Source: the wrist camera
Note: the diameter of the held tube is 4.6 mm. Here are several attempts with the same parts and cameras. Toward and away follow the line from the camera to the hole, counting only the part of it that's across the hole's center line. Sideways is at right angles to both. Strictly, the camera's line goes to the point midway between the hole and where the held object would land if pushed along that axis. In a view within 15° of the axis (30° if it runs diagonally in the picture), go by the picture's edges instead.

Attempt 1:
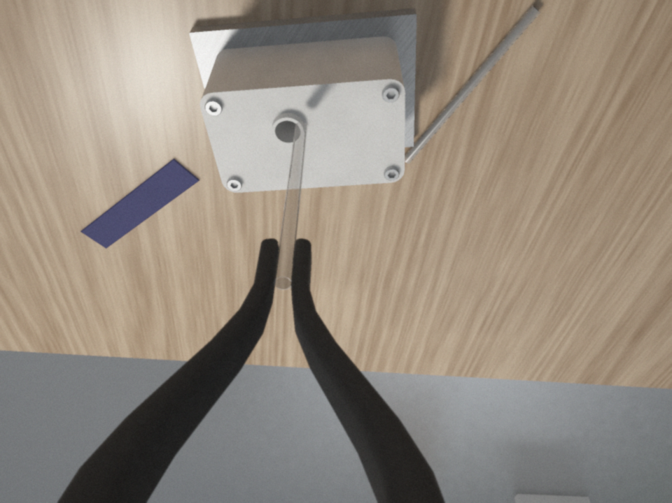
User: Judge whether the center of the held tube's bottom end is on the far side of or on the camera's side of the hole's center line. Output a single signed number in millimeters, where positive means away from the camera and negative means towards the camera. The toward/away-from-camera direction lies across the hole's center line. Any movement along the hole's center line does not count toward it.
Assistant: -6
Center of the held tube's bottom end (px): (301, 126)
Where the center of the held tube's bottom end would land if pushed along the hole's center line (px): (301, 119)

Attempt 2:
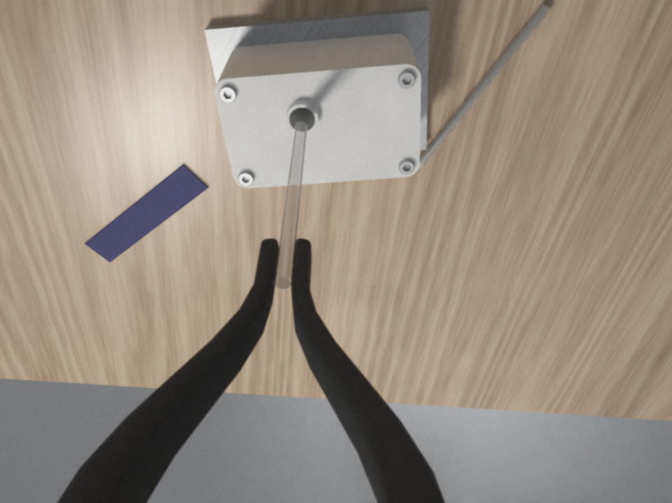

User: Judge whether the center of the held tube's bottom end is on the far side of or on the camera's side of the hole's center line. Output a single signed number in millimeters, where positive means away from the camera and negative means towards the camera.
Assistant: 0
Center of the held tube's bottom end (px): (301, 126)
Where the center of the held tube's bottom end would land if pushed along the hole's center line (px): (302, 119)

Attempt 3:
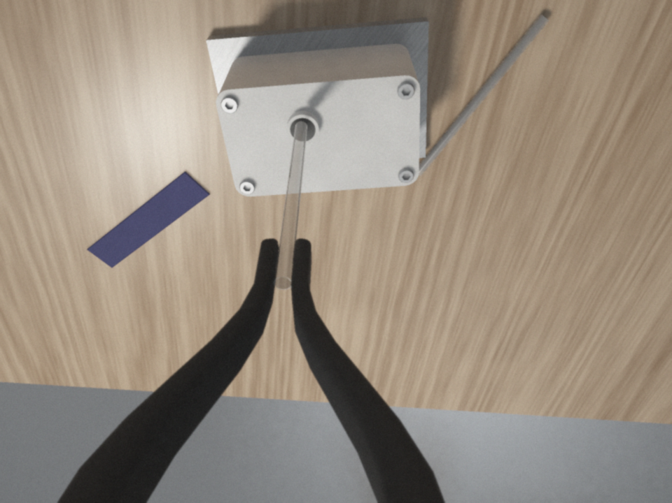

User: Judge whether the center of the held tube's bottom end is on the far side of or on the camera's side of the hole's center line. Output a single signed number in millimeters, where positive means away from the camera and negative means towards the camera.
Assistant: -4
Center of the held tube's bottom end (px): (301, 126)
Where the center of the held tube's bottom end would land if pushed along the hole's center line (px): (302, 119)

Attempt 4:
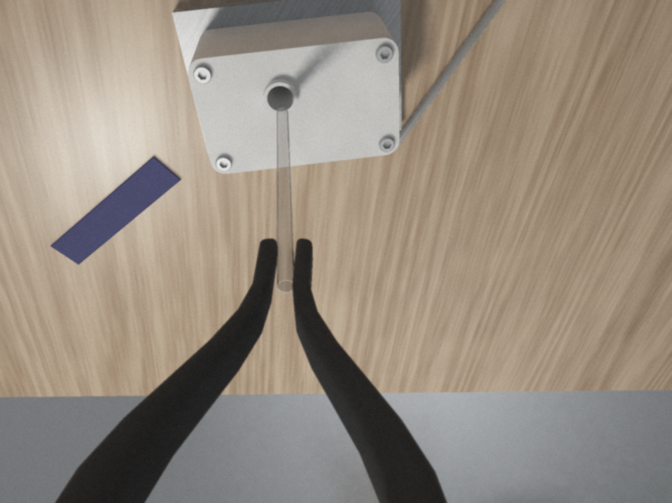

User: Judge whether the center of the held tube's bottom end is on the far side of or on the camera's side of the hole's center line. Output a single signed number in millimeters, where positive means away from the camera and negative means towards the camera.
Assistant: +2
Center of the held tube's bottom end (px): (282, 113)
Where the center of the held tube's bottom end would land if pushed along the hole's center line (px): (282, 104)

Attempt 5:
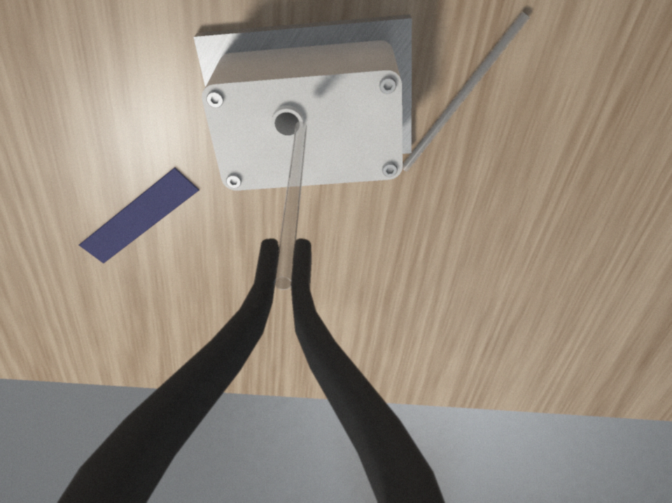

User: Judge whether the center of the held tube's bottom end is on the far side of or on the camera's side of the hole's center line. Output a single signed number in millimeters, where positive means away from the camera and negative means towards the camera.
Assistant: -5
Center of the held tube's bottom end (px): (301, 126)
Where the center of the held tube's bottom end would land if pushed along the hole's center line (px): (302, 114)

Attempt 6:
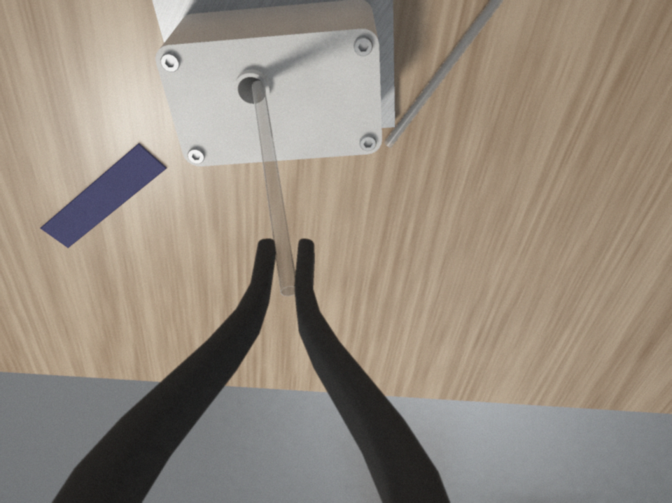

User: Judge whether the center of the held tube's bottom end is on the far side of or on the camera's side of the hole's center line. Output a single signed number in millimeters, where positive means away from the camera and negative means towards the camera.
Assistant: -3
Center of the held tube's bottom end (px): (258, 86)
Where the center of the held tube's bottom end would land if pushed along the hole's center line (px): (258, 84)

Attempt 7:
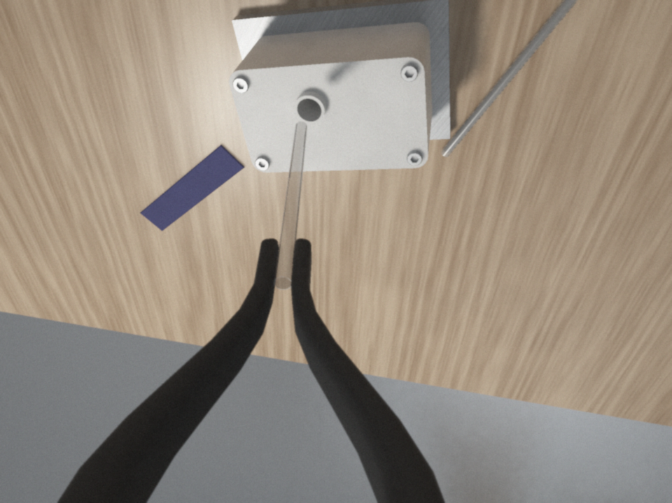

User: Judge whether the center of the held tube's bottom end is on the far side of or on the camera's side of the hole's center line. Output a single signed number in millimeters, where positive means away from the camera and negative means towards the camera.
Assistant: -2
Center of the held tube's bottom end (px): (301, 126)
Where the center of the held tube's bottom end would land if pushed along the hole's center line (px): (310, 106)

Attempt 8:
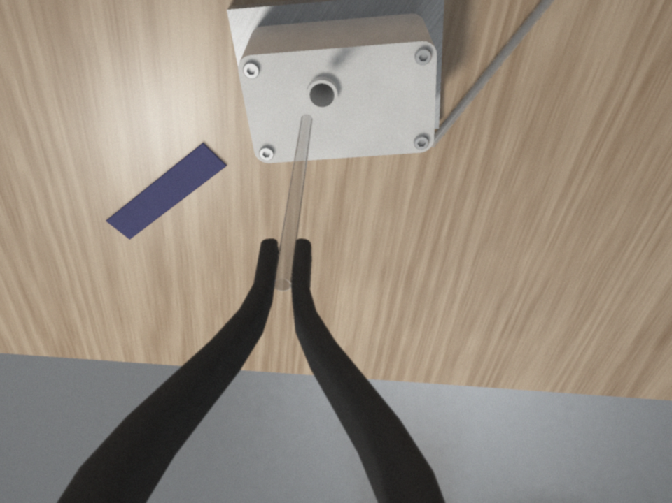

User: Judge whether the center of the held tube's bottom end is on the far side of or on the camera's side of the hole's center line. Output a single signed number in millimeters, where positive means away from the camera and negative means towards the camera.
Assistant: +1
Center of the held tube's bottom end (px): (306, 119)
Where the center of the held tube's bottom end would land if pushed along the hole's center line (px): (309, 97)
